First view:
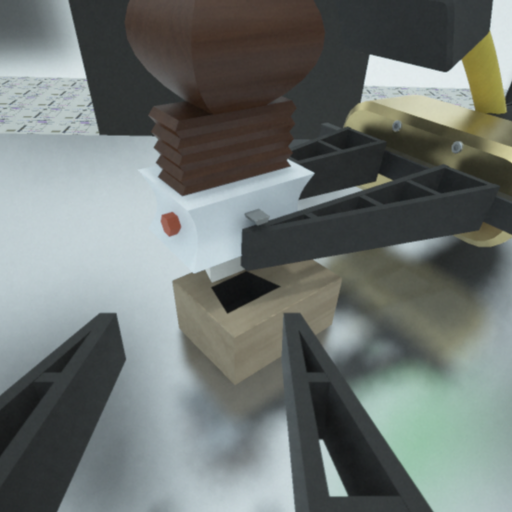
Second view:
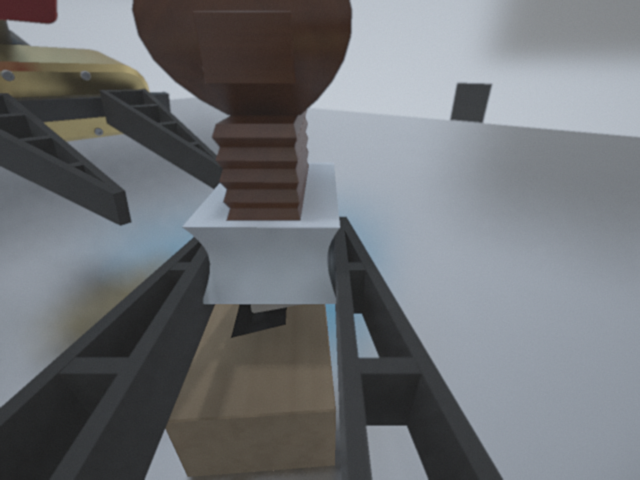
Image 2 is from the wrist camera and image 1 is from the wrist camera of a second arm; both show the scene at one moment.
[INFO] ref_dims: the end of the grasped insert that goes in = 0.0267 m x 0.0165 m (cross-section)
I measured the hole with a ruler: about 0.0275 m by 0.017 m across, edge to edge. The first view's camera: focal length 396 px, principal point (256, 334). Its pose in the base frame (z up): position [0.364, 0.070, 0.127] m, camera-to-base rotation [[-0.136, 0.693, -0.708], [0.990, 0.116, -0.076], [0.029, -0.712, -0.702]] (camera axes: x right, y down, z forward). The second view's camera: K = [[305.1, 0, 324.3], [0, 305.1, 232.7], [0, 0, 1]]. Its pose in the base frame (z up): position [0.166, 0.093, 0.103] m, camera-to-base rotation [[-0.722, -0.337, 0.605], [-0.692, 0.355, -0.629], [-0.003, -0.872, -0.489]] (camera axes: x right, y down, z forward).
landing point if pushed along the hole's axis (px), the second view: (286, 305)
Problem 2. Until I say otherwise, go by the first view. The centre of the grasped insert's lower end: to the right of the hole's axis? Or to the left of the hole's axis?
left
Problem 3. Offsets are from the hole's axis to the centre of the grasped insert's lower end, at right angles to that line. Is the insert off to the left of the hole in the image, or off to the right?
It's off to the left.
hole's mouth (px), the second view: (262, 306)
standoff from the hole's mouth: 8.6 mm
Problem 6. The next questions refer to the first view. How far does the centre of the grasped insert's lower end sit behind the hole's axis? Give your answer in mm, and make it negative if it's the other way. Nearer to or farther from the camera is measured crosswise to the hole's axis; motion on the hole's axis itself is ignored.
6.5
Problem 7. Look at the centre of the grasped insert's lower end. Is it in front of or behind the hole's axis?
behind
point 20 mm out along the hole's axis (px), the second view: (256, 259)
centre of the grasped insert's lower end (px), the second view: (284, 286)
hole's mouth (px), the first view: (241, 288)
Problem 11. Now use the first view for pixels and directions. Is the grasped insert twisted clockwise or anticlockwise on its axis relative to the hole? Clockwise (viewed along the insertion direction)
clockwise
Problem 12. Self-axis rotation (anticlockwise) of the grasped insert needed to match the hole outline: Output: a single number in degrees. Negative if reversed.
4
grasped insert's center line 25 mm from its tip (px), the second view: (279, 221)
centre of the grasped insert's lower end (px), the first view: (229, 261)
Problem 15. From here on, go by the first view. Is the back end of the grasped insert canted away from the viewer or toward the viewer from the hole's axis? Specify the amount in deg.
0 deg
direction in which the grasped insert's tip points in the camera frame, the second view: [0.00, 0.87, 0.49]
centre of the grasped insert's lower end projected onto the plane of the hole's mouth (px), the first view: (229, 279)
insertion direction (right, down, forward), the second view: [0.00, 0.87, 0.49]
